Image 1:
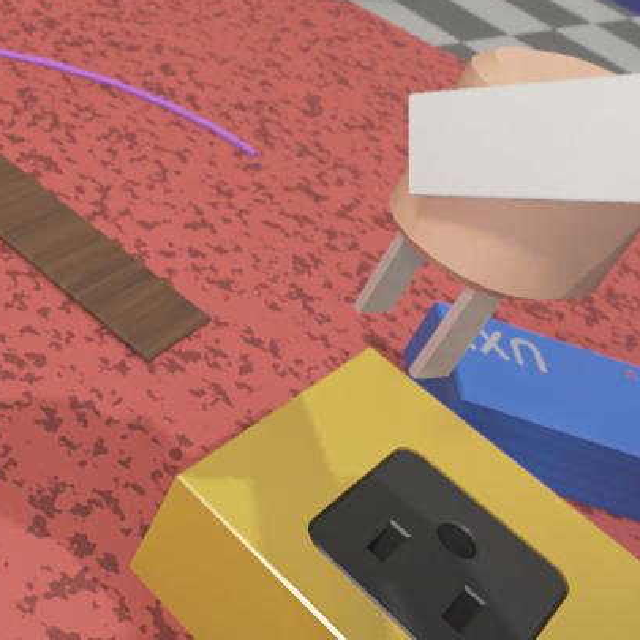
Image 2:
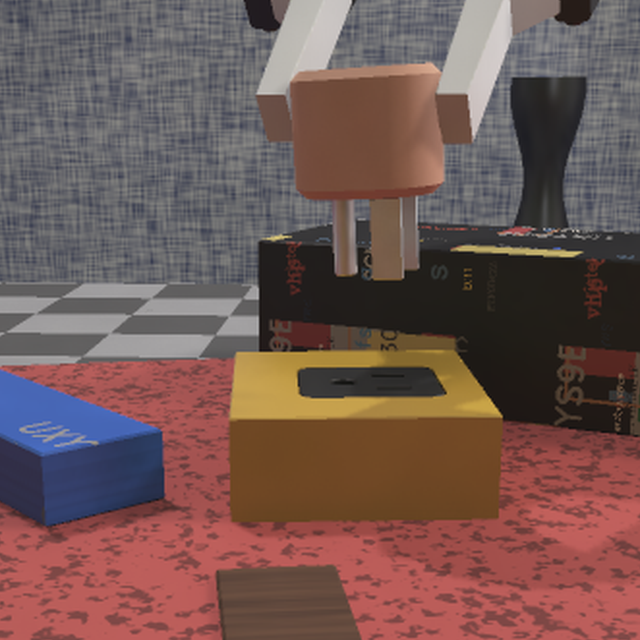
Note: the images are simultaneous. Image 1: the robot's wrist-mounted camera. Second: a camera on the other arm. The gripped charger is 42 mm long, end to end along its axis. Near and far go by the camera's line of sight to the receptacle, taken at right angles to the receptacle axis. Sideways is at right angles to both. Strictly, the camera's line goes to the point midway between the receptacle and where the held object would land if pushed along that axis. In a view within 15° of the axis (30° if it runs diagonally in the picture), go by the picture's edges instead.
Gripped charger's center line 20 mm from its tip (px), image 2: x=369, y=178
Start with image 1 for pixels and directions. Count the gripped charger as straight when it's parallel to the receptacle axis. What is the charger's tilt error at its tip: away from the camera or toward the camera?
The tip is off by 3° toward the camera.
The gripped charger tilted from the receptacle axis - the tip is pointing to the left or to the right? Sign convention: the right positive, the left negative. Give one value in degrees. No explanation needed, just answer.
0
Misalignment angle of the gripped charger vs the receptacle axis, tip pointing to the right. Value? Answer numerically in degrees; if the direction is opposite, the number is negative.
0
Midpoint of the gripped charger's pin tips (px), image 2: x=372, y=275
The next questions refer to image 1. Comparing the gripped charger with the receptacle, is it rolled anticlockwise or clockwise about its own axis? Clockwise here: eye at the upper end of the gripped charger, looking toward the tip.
Clockwise
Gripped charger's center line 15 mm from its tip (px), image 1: x=478, y=260
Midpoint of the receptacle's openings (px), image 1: x=440, y=557
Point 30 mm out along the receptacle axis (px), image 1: x=549, y=421
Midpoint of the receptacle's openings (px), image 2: x=368, y=381
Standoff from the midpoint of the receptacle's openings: 27.5 mm
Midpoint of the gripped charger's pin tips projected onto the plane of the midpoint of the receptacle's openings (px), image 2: x=371, y=401
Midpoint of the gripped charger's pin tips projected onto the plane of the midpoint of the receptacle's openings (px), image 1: x=342, y=464
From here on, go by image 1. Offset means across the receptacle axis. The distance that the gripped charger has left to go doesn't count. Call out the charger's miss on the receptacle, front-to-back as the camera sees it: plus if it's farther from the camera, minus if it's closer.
+3.2 mm
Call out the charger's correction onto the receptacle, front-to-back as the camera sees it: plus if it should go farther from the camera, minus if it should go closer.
-3.2 mm
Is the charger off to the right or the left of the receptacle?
It's off to the left.
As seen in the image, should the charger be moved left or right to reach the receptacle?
Right
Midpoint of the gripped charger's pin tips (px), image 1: x=423, y=340
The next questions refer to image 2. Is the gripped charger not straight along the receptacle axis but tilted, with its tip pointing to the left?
No
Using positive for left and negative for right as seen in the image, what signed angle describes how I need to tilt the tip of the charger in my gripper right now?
3°
